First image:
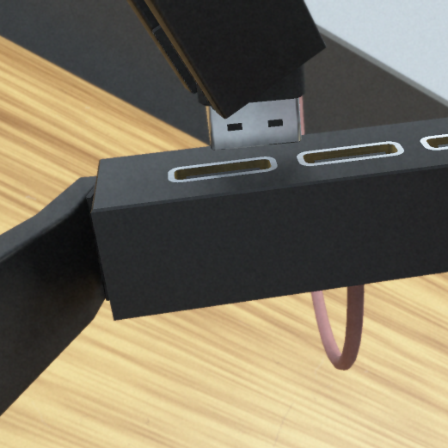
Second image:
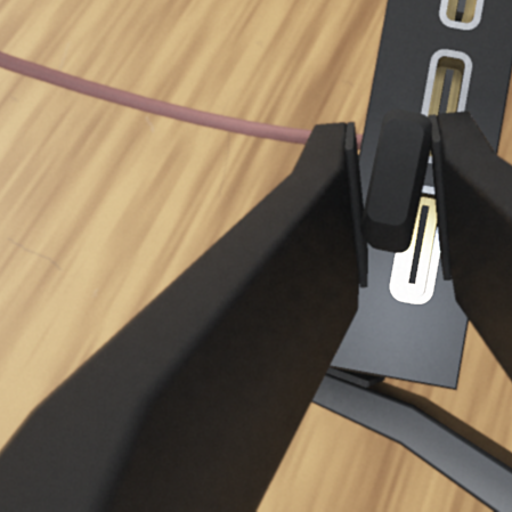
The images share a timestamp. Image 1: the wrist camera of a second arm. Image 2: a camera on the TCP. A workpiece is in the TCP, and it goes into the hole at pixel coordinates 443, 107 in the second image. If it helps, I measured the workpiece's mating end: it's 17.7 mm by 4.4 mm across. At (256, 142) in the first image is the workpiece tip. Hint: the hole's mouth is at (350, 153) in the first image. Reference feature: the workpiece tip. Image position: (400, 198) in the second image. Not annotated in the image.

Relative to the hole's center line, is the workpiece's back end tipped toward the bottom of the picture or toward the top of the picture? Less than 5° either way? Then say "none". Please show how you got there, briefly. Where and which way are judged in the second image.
Tip at (400, 198)
30 mm back along its center line: (396, 175)
If it were straight, that would be at (403, 179)
The difference has a component of 4.0 px toward the top of the picture
At about 6.74 px/mm, that's 4.0 / 6.74 = 0.6 mm
Its back end leans asin(0.6 / 30) = 1° that way, so its tip points toward the bottom of the picture
Answer: none
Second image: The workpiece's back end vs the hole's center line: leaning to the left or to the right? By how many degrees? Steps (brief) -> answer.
Tip at (400, 198)
30 mm back along its center line: (396, 175)
If it were straight, that would be at (403, 179)
The difference has a component of 6.7 px to the left
At about 6.77 px/mm, that's 6.7 / 6.77 = 1.0 mm
Its back end leans asin(1.0 / 30) = 2° that way, so its tip points to the right
Answer: 2° left
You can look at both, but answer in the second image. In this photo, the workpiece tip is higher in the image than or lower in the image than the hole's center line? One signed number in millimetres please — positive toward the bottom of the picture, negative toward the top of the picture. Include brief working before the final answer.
Tip at (400, 198), hole at (443, 107)
Gap along the axis ≈ 2.7 mm
Pushed straight in, it lands at (399, 199)
Its miss has a component of 92.4 px toward the bottom of the picture
Scale that way ≈ 5.57 px/mm
Offset = 92.4 / 5.57 = 16.6 mm
Answer: 16.6
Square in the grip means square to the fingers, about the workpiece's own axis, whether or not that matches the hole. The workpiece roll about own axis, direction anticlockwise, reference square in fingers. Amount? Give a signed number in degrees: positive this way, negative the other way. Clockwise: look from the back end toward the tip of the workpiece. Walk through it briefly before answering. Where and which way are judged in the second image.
Across its tip, its midline runs from (387, 195) to (412, 200)
Square in the fingers, that would run from (387, 199) to (412, 196)
So it's rolled about 17° clockwise
Answer: -17
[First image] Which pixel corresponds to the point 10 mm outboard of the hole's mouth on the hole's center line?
(348, 104)
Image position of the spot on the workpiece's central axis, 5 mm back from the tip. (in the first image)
(254, 118)
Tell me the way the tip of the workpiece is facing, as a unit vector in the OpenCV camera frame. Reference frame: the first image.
[0.05, 0.90, 0.44]
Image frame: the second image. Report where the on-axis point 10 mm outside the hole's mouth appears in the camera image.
(446, 96)
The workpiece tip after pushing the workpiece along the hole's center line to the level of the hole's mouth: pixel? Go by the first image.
(257, 155)
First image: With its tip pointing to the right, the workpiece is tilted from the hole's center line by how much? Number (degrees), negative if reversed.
-1
